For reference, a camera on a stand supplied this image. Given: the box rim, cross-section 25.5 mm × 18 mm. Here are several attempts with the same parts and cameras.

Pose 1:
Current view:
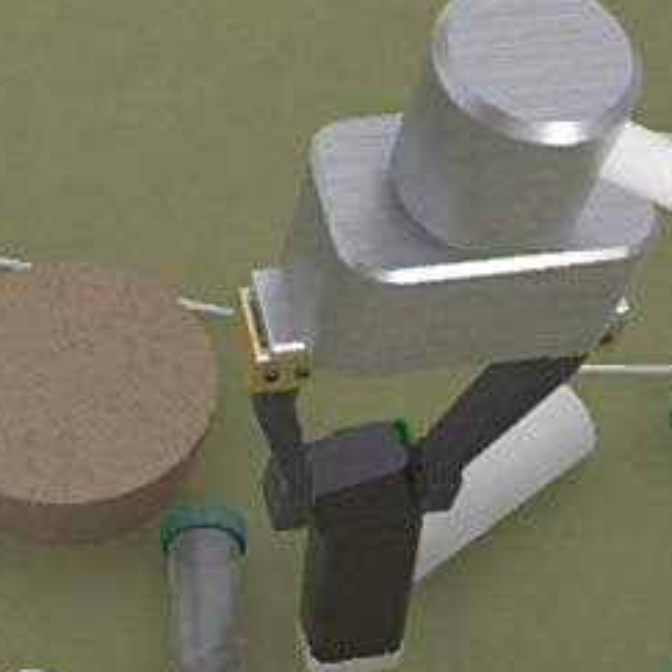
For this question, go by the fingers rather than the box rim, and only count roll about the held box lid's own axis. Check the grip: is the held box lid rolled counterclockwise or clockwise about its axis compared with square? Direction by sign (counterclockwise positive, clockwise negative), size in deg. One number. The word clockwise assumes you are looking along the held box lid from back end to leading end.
-2

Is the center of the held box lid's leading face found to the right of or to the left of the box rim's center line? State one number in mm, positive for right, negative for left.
-2

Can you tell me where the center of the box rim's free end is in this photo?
(374, 446)

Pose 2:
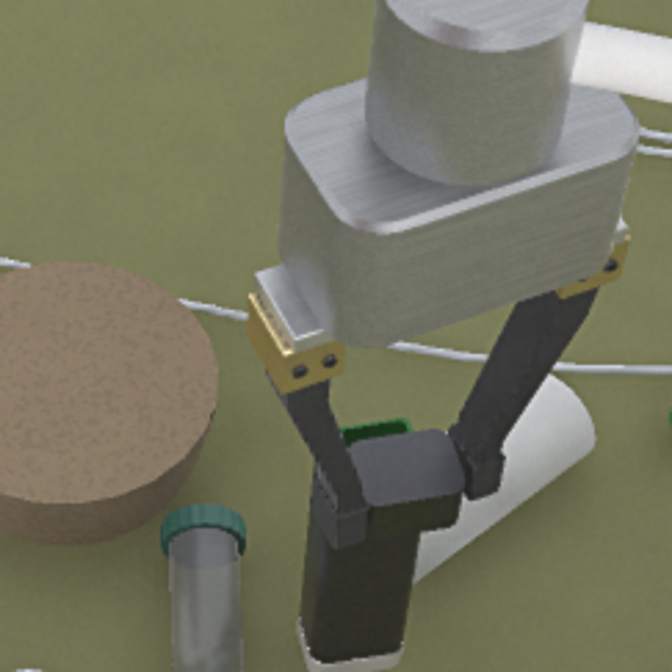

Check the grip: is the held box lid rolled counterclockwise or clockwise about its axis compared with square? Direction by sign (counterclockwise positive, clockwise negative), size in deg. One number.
-12

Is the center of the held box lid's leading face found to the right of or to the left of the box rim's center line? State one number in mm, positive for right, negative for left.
10

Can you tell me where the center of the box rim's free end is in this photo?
(374, 446)

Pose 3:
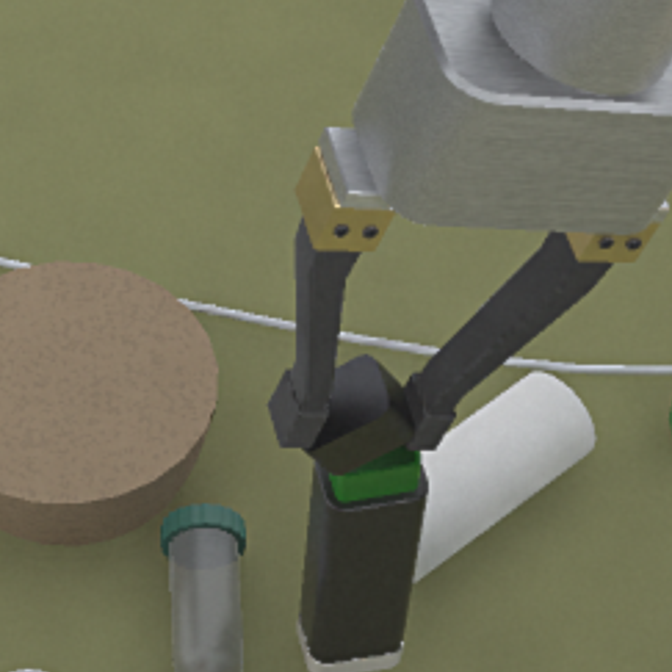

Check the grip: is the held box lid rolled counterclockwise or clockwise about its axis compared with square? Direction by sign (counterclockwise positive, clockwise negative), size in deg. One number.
0

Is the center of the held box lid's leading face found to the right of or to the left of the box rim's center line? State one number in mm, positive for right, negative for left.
-4

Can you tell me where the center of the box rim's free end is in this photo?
(374, 446)

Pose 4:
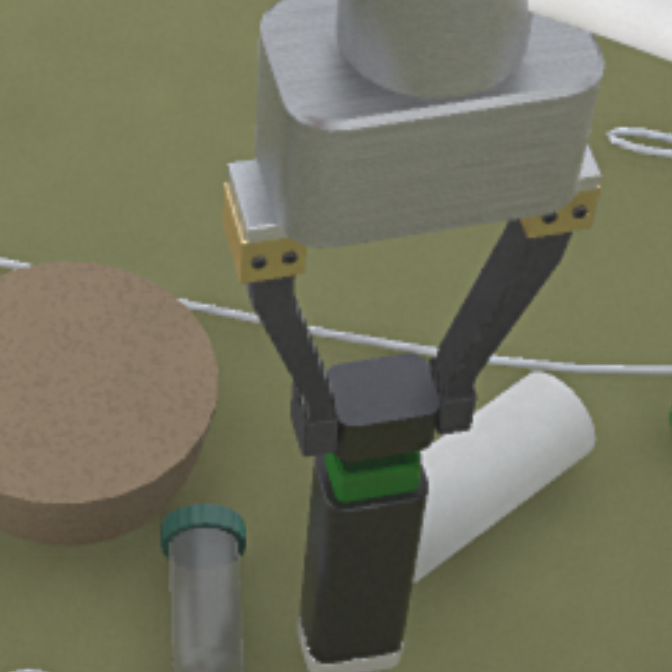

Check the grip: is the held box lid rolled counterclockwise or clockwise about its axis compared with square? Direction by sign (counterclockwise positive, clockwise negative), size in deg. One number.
0

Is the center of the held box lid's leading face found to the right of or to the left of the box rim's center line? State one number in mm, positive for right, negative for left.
0

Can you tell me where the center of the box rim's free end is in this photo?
(374, 446)

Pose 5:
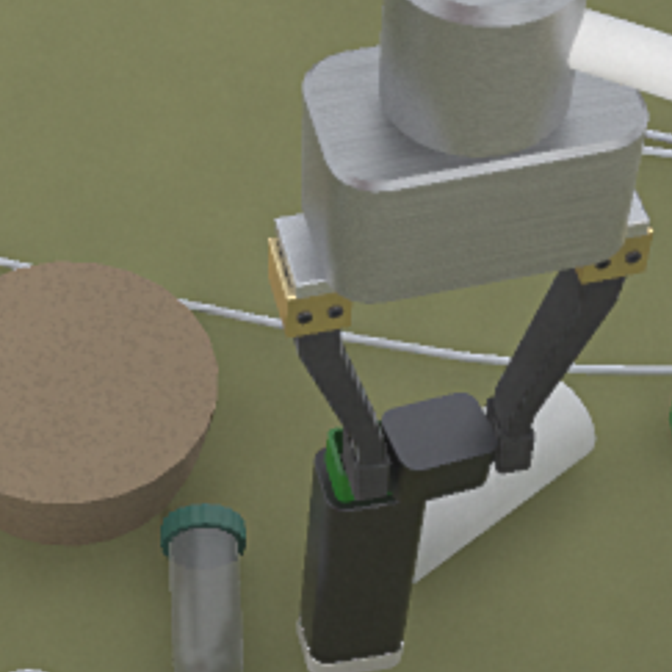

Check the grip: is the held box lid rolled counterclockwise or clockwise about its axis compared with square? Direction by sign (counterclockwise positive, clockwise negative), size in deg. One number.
8

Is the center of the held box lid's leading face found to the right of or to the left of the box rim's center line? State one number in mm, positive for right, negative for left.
17

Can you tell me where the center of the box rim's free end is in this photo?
(374, 446)

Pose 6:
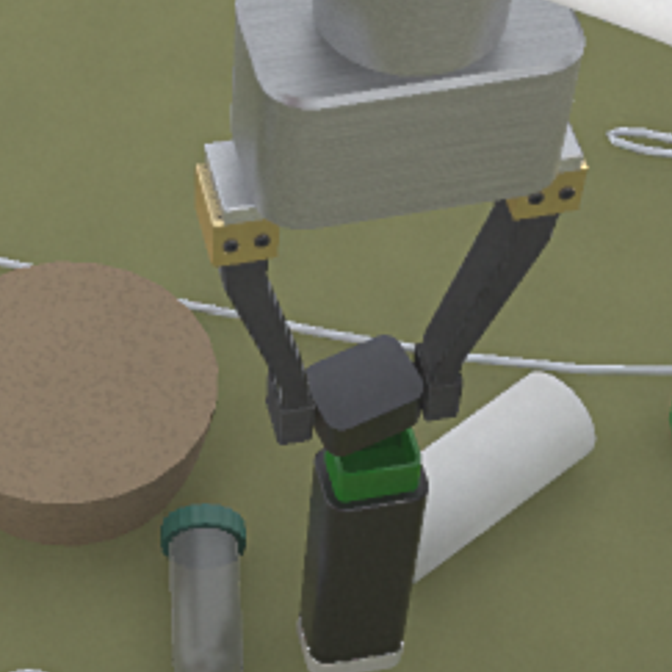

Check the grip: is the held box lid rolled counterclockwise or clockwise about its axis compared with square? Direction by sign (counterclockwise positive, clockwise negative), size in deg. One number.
13

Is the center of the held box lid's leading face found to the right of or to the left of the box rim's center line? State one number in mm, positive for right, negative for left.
-5

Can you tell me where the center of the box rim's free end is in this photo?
(374, 446)

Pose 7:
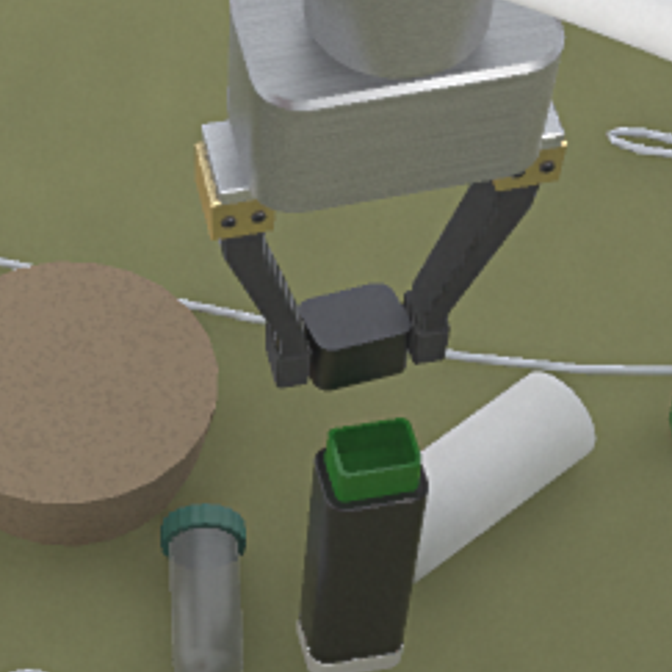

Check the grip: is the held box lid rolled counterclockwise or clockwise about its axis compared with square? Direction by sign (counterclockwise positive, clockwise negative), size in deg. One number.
8

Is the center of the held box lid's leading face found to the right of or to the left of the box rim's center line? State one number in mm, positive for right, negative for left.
-10

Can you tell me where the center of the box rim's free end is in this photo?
(374, 446)

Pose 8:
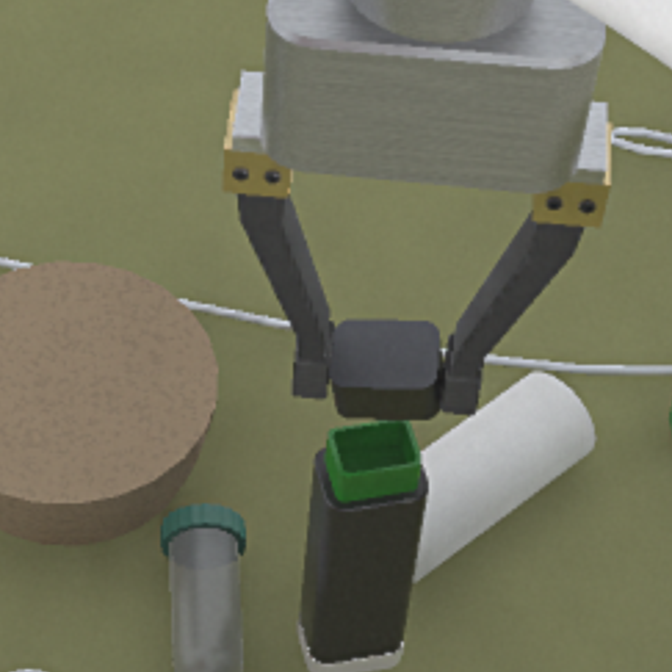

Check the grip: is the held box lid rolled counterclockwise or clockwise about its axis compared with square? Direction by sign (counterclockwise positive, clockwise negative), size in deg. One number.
0

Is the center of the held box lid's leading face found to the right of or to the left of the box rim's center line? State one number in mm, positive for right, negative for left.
2

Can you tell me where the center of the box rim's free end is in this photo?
(374, 446)
